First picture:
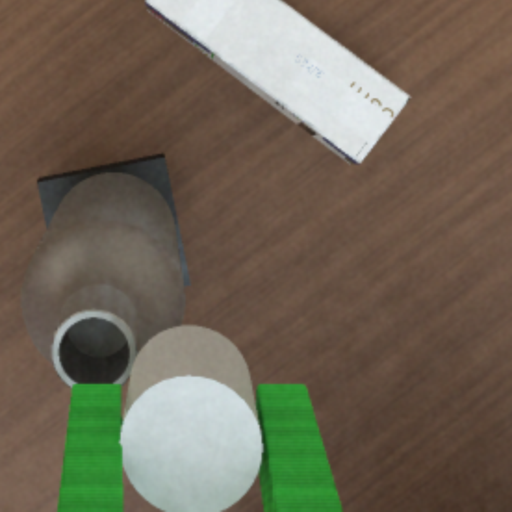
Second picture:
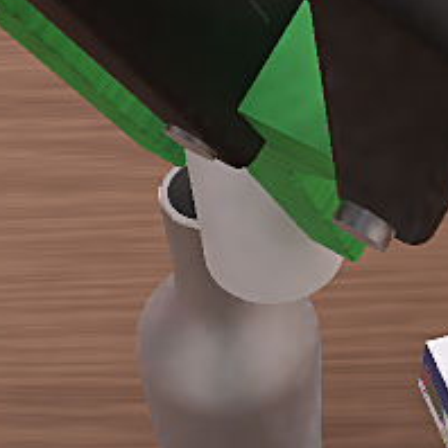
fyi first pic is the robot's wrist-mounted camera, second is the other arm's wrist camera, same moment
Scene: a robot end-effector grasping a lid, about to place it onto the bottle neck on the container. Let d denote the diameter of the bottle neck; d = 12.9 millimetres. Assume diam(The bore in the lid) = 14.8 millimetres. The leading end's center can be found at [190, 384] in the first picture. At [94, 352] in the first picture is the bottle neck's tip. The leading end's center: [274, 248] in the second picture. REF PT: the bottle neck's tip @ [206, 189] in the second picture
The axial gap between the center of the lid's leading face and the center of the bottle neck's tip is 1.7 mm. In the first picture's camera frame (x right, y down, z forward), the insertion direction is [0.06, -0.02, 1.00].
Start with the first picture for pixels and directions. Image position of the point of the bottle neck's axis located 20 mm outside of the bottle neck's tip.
[87, 391]
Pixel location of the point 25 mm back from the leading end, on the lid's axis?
[190, 440]
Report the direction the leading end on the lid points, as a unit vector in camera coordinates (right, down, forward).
[0.09, -0.02, 1.00]
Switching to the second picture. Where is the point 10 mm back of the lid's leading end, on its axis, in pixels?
[268, 195]
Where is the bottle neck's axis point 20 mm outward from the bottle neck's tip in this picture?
[191, 82]
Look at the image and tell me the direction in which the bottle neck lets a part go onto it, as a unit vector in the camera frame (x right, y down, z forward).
[0.15, 0.64, 0.75]
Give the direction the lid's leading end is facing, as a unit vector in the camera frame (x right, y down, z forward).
[0.17, 0.66, 0.73]
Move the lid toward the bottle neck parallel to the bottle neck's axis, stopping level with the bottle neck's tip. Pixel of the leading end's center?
[275, 256]
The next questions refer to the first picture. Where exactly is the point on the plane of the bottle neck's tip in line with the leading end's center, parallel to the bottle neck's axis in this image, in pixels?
[189, 381]
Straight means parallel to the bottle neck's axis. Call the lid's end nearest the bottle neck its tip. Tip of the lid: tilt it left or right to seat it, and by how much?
Left by 2°
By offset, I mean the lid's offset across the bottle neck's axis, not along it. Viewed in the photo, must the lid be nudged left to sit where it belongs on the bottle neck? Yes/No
Yes
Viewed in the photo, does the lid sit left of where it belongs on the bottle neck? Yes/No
No
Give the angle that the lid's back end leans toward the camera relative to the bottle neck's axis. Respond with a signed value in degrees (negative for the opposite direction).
0
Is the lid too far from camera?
Yes
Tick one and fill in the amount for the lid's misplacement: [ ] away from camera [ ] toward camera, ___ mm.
Away from camera, 3.9 mm
